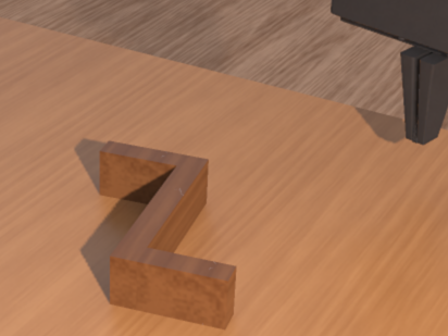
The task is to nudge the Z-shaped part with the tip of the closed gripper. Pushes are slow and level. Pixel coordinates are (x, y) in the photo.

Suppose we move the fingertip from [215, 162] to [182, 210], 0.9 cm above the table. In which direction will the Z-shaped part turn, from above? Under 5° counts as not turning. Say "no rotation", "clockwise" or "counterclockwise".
no rotation
